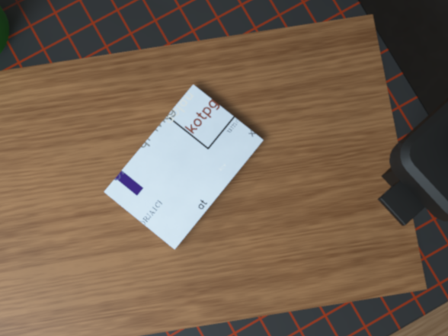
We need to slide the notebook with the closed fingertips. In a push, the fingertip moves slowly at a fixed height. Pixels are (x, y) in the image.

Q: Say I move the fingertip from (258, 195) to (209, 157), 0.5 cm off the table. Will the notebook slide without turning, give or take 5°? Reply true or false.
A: false

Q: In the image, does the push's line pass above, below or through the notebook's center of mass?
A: Above it

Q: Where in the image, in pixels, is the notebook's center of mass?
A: (184, 166)

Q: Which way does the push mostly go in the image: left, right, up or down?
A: left
